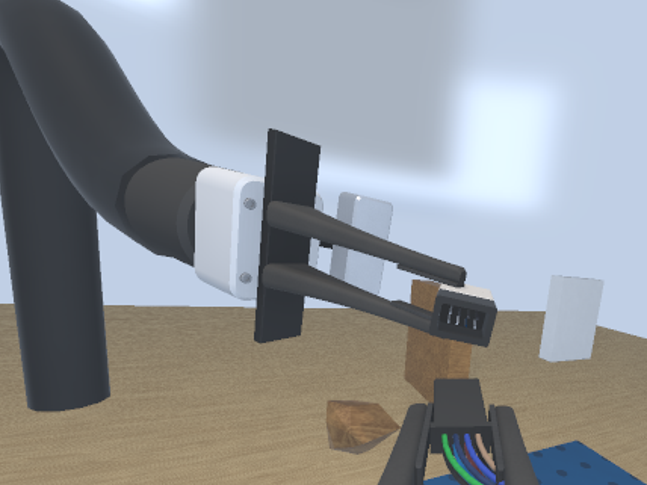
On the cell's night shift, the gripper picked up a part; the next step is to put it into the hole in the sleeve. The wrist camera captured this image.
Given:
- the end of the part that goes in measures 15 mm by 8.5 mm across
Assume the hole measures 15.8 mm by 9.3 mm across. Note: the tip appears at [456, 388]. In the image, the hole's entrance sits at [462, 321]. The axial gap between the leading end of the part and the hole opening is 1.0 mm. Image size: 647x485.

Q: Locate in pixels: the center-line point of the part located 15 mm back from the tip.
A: [458, 416]
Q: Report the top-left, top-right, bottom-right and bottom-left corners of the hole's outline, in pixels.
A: [441, 302], [489, 313], [483, 340], [435, 329]
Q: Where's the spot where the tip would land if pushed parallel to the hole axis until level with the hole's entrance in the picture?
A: [456, 387]
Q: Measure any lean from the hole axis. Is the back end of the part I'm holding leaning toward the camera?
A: No.
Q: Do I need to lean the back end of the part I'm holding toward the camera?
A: Yes.
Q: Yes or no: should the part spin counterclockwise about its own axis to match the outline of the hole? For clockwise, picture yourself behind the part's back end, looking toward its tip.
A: No
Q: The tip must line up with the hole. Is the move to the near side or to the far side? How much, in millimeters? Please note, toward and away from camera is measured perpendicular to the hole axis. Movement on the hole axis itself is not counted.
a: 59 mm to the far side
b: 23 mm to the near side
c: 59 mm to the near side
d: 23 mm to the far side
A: b
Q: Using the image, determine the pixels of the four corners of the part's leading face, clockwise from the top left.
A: [434, 378], [479, 377], [478, 399], [434, 399]
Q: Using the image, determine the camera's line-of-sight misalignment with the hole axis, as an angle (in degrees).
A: 16
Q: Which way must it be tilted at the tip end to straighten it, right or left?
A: right
